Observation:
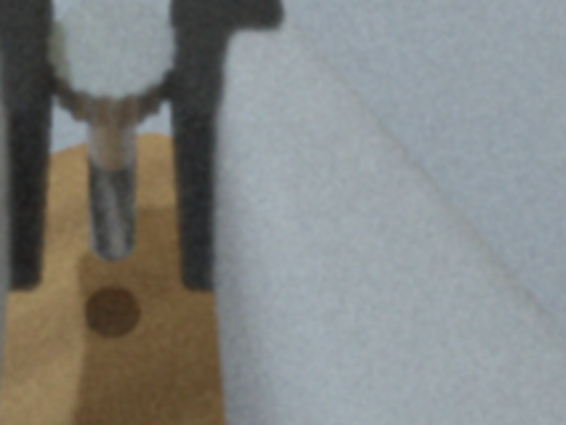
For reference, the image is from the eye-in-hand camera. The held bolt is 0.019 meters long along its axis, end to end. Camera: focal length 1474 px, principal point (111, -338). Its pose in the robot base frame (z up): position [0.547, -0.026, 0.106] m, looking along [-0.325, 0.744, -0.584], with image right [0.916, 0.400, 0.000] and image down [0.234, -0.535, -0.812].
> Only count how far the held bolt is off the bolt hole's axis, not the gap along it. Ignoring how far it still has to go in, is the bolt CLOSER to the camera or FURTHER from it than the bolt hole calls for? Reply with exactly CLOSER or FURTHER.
CLOSER
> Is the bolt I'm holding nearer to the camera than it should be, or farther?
It's nearer than it should be.
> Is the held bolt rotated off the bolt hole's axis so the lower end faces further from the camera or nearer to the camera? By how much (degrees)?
0.0 degrees
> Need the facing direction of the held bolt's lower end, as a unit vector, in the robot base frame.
[0.00, 0.00, -1.00]
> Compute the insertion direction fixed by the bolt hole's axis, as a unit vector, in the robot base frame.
[0.00, 0.00, -1.00]
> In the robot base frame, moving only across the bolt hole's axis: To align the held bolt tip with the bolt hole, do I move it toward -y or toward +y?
+y
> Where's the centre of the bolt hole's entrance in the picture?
(112, 311)
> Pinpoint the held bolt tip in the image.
(111, 242)
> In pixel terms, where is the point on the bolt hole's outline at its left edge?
(84, 311)
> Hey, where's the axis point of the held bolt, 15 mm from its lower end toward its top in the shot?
(111, 87)
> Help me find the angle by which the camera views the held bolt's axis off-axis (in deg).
32.8 degrees
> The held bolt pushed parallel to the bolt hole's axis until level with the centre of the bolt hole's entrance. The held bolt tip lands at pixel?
(111, 323)
